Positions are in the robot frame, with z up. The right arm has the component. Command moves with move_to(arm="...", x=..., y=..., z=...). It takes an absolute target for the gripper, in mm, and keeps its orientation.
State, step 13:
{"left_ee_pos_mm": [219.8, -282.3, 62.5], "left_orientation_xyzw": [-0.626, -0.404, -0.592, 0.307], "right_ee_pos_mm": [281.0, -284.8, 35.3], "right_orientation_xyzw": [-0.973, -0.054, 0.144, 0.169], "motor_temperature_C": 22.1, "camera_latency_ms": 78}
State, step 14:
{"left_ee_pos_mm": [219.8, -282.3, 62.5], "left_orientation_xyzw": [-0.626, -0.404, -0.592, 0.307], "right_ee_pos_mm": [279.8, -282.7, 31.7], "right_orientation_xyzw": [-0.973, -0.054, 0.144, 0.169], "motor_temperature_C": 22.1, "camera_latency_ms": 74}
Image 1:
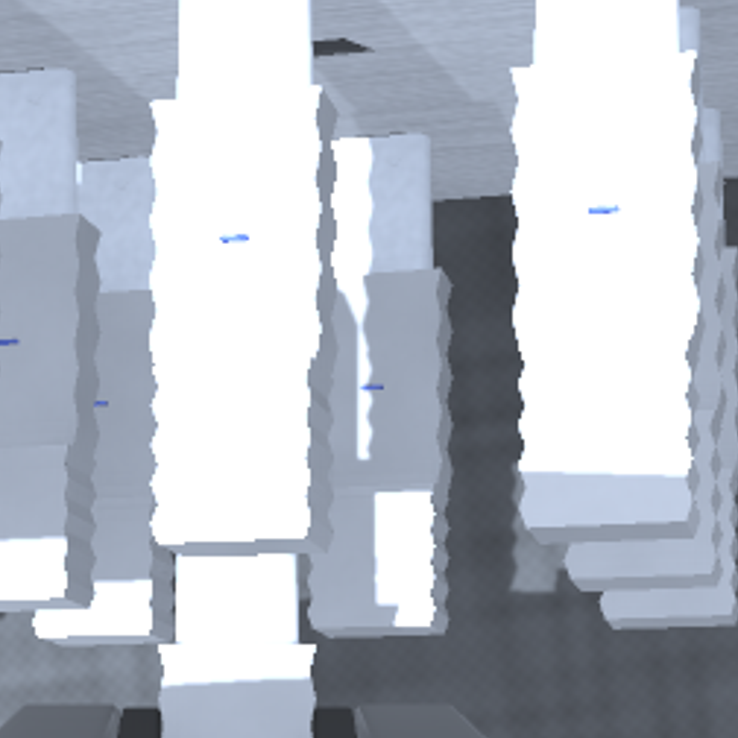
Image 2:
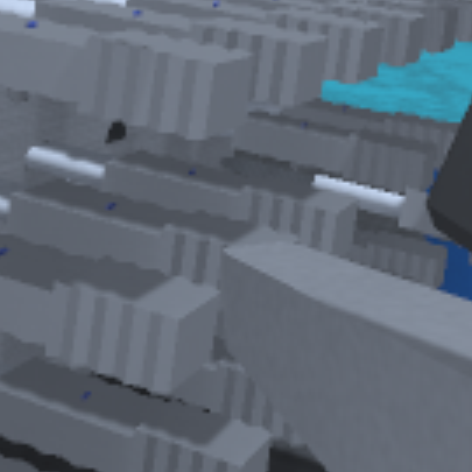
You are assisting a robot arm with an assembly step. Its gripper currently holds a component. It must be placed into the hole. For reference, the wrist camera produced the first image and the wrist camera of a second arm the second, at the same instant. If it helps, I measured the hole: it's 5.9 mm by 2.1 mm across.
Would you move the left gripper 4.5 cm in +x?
move_to(arm="left", x=264.8, y=-282.3, z=62.5)
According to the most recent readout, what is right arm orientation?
[-0.973, -0.054, 0.144, 0.169]
